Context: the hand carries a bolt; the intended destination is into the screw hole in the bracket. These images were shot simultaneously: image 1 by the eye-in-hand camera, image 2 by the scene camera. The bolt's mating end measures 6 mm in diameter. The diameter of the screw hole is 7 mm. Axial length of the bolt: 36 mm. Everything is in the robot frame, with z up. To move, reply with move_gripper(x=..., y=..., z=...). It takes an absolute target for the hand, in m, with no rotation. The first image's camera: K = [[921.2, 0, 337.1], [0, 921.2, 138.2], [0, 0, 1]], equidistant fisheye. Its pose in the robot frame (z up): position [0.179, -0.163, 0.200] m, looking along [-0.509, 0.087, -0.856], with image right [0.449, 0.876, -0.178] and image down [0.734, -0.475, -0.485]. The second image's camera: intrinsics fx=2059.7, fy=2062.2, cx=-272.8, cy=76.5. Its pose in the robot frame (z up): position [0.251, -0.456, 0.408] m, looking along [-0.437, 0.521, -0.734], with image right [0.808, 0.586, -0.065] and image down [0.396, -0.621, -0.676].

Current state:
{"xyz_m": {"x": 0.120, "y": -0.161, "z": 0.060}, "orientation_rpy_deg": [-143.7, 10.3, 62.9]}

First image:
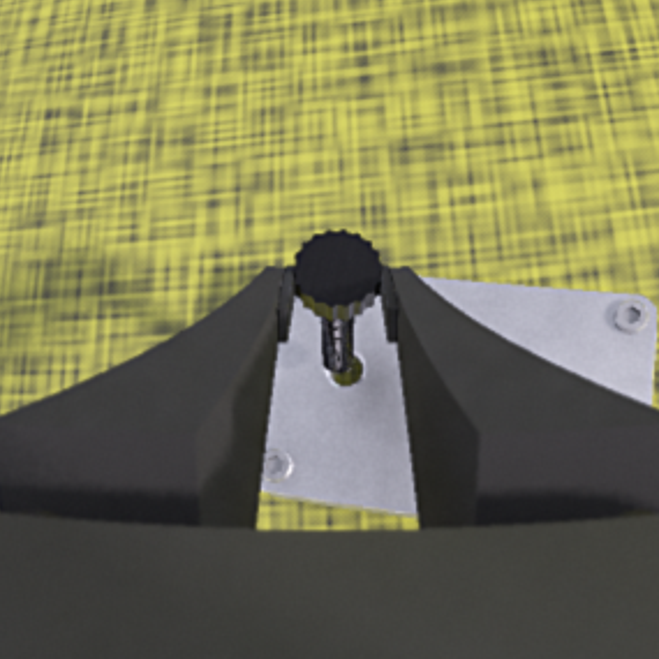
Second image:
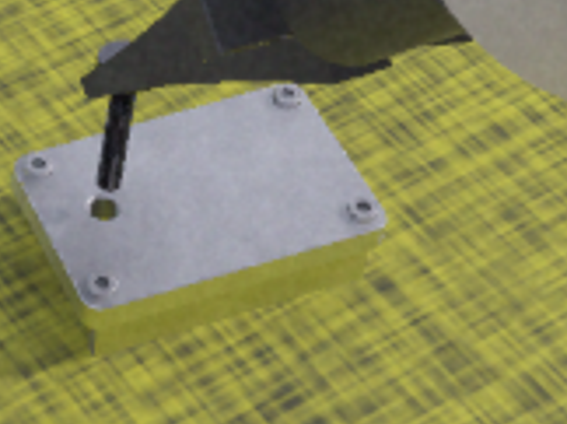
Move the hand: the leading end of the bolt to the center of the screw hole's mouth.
move_gripper(x=0.119, y=-0.161, z=0.051)
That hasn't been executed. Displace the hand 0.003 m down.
move_gripper(x=0.120, y=-0.161, z=0.057)
